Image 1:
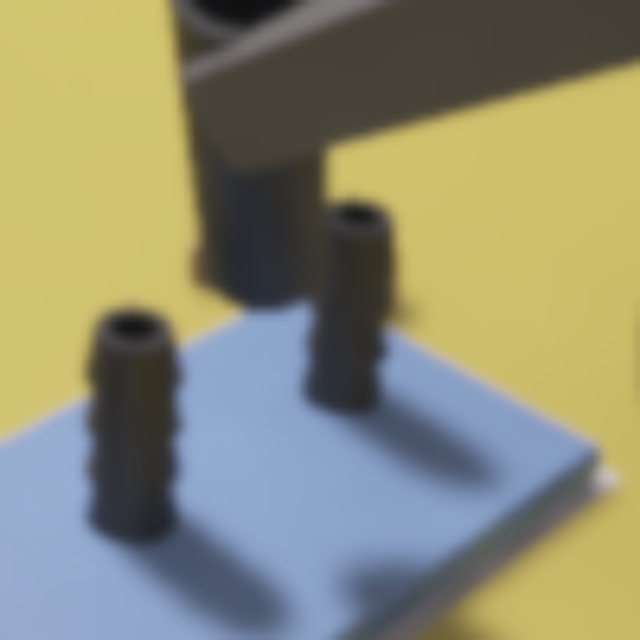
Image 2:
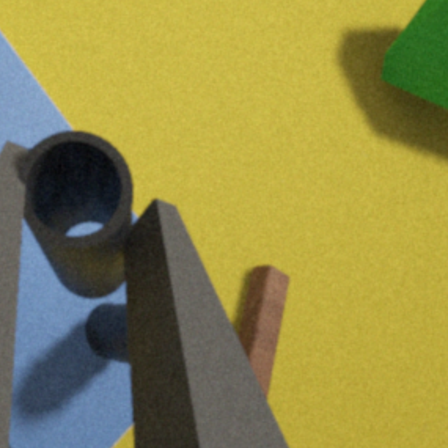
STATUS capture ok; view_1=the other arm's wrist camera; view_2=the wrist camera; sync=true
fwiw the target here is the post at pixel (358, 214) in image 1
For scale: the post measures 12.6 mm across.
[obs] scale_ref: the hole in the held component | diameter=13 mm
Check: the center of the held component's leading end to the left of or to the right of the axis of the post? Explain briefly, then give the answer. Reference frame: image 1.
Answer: Leading end at (264, 260), post at (358, 214)
Gap along the axis ≈ 4.4 mm
Pushed straight on, it lands at (263, 290)
Its miss has a component of 89.5 px left
Scale that way ≈ 7.64 px/mm
Offset = 89.5 / 7.64 = 11.7 mm
=> left

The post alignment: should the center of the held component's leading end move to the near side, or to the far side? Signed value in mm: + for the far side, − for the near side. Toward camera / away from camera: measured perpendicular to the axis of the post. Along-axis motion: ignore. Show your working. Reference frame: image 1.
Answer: Image 1: leading end at (264, 260), post at (358, 214)
Image 2: leading end at (91, 255), post at (168, 340)
Let g be the gap along the axis, d the offset away from image 1's camera, and s the offset to the right in image 1
s ≈ -11.7 mm
In image 1 it looks -6.9 mm out along the axis: 0.87 g + 0.5 d + 0.01 s = -6.9
In image 2 it looks -15.9 mm out along the axis: 0.48 g + 0.88 d - 0.05 s = -15.9
Solving: g = 4.3 mm, d = -21.1 mm
=> 21.1

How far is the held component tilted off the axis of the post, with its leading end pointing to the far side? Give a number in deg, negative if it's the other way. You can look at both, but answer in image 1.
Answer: 26

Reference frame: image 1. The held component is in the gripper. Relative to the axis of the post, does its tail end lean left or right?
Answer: left
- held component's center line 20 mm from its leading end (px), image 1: (258, 165)
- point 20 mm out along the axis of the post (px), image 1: (371, 79)
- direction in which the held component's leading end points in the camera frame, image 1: [-0.09, 0.39, 0.92]
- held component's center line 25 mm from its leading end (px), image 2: (84, 228)
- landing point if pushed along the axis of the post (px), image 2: (82, 256)
